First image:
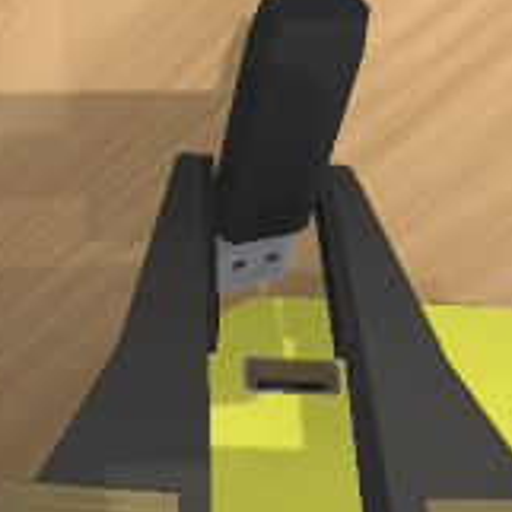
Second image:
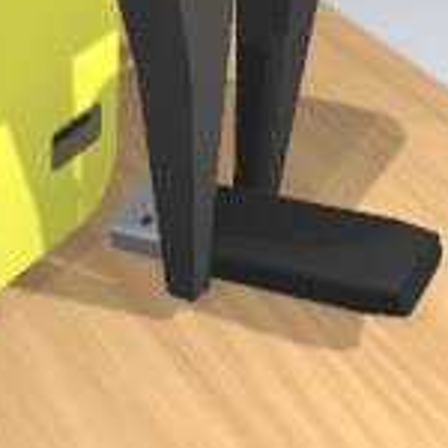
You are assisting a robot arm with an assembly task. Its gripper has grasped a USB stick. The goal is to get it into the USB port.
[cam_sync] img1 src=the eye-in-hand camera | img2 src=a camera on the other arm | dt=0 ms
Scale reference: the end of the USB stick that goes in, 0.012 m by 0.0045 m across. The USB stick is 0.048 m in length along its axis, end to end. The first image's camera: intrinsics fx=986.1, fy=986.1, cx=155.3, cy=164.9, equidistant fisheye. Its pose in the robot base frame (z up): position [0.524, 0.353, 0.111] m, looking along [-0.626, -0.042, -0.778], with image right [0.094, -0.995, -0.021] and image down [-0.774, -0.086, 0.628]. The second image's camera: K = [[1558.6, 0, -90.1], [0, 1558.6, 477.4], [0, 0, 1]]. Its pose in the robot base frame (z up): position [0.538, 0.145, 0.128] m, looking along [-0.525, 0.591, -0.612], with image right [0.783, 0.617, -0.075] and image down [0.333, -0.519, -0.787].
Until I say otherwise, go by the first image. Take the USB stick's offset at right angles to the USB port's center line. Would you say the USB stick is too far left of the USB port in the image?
Yes

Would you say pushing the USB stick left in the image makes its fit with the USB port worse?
Yes

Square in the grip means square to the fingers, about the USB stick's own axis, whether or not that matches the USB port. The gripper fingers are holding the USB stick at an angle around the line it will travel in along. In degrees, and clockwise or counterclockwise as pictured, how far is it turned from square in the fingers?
21 degrees, counterclockwise

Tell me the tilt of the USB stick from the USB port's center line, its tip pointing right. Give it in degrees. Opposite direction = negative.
-3

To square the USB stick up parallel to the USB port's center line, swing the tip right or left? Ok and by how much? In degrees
Right, 3°

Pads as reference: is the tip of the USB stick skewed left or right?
Left

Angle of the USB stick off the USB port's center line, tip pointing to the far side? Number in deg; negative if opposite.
4

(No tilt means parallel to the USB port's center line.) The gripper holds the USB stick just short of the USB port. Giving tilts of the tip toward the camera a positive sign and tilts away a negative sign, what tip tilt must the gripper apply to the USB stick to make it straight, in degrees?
+4°

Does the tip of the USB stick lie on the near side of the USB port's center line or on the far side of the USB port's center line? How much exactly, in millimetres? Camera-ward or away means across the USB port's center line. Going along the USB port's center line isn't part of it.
Far side, 13 mm

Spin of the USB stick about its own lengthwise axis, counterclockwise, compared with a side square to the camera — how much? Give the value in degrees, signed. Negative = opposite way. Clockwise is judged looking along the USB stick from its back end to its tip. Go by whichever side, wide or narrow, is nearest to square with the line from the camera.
35

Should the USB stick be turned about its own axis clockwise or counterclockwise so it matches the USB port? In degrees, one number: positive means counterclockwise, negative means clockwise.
-21

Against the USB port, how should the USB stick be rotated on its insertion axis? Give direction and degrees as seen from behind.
Clockwise 21°
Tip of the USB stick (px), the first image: [242, 274]
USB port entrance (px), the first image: [292, 376]
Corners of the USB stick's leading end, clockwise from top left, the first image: [199, 271], [272, 256], [284, 278], [210, 294]
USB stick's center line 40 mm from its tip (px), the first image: [301, 60]
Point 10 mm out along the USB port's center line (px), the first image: [305, 329]
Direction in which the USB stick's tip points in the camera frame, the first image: [-0.12, 0.72, 0.69]
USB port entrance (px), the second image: [76, 136]
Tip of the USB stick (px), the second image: [128, 211]
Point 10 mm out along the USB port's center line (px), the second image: [134, 150]
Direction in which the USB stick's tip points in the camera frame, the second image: [-0.76, -0.28, 0.59]
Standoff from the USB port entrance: 5 mm
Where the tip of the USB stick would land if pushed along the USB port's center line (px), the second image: [102, 204]
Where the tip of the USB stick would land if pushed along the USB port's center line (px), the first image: [238, 297]

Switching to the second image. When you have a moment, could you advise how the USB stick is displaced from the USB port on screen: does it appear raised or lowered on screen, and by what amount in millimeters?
Lowered, 9 mm

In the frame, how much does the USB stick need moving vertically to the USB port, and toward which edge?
9 mm, toward the top edge
